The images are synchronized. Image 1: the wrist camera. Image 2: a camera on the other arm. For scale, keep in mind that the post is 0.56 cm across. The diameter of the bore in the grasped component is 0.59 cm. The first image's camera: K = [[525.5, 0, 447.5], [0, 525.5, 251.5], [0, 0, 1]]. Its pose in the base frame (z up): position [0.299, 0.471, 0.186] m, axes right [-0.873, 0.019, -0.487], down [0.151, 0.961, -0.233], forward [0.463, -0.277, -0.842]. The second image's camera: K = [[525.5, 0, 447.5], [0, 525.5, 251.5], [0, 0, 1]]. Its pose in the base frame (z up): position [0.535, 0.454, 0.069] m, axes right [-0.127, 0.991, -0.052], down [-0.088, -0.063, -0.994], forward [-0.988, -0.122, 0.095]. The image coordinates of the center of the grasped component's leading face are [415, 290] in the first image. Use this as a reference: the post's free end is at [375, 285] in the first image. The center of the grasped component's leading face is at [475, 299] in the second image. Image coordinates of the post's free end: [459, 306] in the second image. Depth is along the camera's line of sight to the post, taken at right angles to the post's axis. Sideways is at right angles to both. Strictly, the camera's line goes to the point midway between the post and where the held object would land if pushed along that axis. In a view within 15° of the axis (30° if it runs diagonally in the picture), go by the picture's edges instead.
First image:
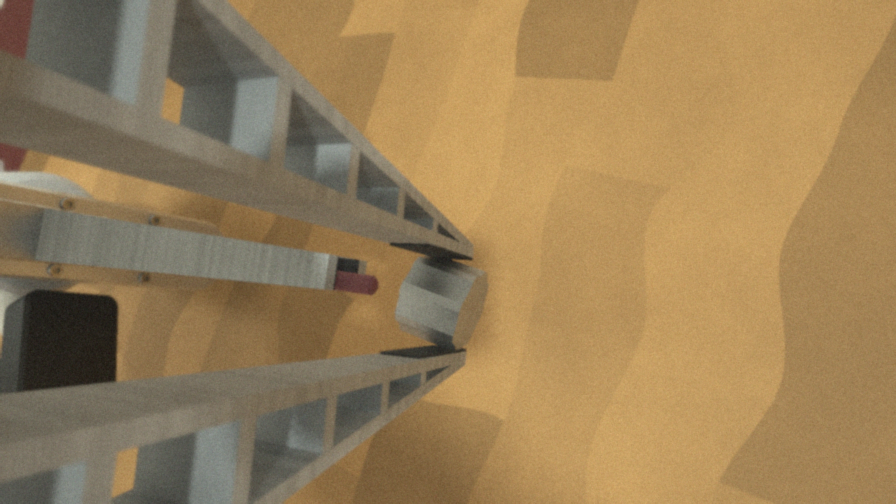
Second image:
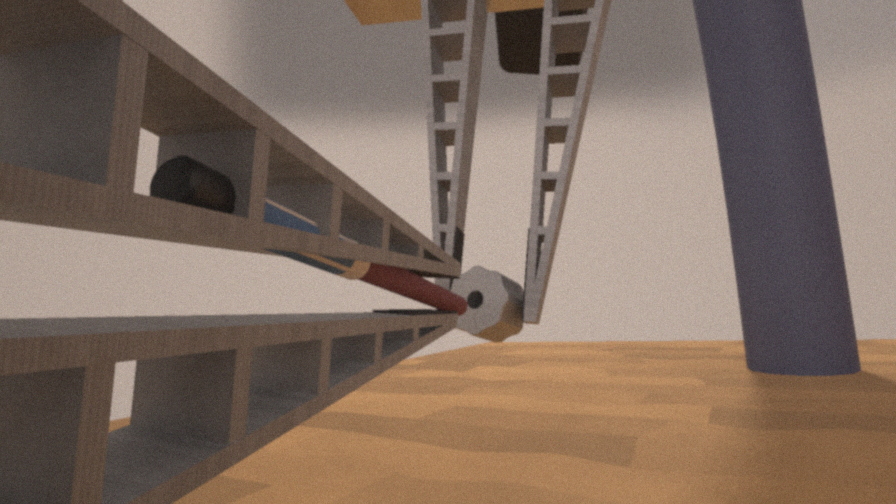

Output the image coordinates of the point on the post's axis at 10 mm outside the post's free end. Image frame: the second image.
[469, 311]
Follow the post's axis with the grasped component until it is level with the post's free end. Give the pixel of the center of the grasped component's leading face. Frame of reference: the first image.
[367, 284]
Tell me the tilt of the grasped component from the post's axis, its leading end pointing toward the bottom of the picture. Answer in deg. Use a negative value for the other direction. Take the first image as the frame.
-12
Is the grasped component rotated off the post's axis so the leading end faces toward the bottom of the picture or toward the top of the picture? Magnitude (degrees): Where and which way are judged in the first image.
up, 12°
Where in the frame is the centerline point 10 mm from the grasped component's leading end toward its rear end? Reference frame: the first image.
[449, 303]
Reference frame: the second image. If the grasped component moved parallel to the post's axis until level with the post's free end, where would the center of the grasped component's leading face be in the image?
[459, 291]
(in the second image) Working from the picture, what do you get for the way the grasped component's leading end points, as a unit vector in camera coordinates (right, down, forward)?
[-0.52, -0.28, -0.80]
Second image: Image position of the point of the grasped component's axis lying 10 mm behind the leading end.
[490, 305]
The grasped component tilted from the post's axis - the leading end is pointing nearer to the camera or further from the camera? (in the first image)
nearer
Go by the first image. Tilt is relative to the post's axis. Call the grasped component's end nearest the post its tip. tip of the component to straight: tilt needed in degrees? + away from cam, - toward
+3°
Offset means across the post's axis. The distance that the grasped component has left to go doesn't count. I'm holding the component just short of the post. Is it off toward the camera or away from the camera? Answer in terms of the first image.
It's off toward the camera.
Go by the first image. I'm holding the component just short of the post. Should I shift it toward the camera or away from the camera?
I should shift it away from the camera.
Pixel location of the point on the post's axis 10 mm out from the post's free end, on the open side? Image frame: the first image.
[406, 290]
